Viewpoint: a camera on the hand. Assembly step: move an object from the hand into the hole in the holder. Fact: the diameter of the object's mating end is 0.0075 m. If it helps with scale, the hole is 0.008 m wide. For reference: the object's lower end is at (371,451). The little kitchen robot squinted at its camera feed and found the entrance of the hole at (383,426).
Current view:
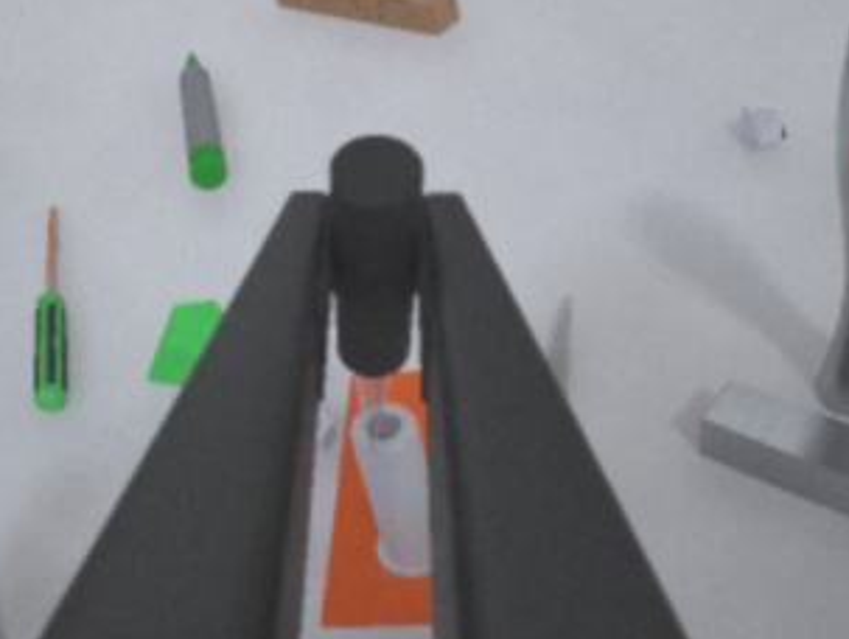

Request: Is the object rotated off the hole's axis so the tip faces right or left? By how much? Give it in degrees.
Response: 7 deg left
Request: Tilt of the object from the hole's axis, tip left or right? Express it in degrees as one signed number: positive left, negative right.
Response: 7
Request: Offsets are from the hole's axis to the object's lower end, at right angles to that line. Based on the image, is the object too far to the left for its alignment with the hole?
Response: Yes
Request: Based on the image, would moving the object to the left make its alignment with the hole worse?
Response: Yes
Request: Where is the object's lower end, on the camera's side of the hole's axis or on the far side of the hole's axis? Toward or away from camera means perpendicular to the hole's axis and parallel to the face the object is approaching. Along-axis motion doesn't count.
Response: Camera's side
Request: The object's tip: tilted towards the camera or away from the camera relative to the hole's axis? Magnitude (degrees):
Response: 19 deg away
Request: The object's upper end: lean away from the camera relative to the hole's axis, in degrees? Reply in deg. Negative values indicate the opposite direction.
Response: -19
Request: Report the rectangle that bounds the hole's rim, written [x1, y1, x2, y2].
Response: [364, 412, 401, 440]
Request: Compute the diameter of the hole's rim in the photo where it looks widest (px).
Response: 37
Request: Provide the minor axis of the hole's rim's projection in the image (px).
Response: 26
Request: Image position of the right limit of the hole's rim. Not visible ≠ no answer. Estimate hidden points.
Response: (401,421)
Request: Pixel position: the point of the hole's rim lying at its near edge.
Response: (386,439)
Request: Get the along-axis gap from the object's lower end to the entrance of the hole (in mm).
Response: 1.3
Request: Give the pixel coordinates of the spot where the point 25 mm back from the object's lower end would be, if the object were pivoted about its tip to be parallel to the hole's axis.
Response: (348,370)
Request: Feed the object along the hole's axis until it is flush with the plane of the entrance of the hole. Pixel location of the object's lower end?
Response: (372,455)
